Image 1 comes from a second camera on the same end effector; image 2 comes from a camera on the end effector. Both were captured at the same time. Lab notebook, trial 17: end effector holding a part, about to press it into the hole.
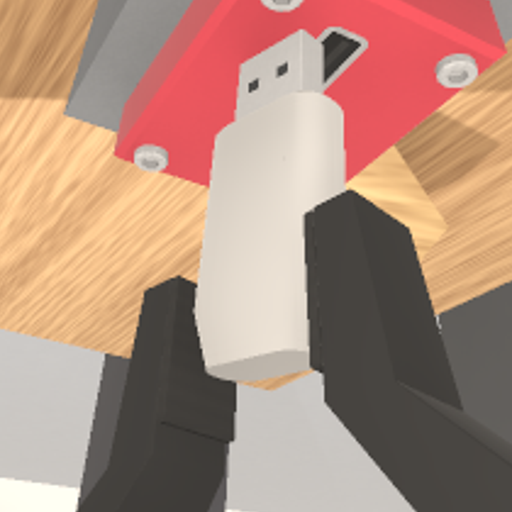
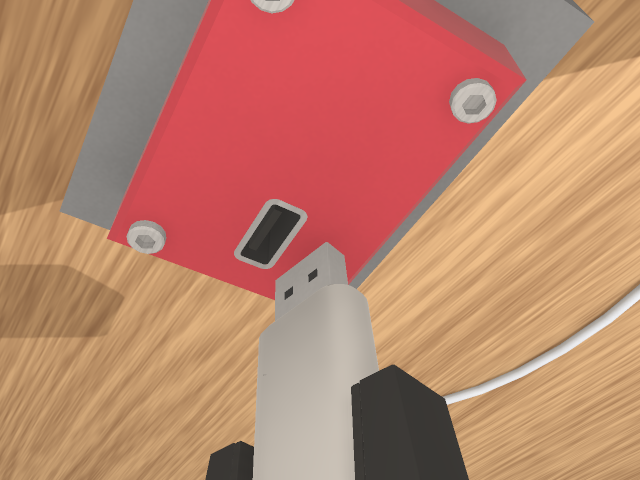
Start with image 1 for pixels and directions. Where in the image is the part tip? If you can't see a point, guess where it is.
x=280, y=54
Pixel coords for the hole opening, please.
x=323, y=62
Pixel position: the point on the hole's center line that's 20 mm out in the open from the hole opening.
x=329, y=176
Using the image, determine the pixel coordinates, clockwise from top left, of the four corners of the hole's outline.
x=332, y=30, x=362, y=43, x=314, y=92, x=286, y=81
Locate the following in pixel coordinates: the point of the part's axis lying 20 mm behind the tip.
x=274, y=178
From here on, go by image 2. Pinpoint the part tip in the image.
x=309, y=267
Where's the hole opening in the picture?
x=269, y=235
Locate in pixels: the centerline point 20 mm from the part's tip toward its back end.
x=314, y=362
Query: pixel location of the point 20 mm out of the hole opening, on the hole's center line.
x=262, y=330
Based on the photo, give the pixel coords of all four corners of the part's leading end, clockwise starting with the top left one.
x=274, y=280, x=326, y=240, x=345, y=255, x=293, y=293
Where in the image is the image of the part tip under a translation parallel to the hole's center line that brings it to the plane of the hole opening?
x=309, y=256
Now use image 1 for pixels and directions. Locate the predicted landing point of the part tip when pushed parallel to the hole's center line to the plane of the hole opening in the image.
x=280, y=40
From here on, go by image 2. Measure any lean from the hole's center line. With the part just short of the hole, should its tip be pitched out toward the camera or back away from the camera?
Out toward the camera
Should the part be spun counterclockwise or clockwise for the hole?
Counterclockwise
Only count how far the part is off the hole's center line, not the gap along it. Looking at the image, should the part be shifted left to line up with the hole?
Yes
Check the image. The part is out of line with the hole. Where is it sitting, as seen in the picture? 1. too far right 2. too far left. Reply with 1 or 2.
1
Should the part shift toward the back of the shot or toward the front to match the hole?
Toward the front
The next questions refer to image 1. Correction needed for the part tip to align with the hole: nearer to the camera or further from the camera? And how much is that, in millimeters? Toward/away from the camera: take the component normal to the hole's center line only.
Further, 5.1 mm
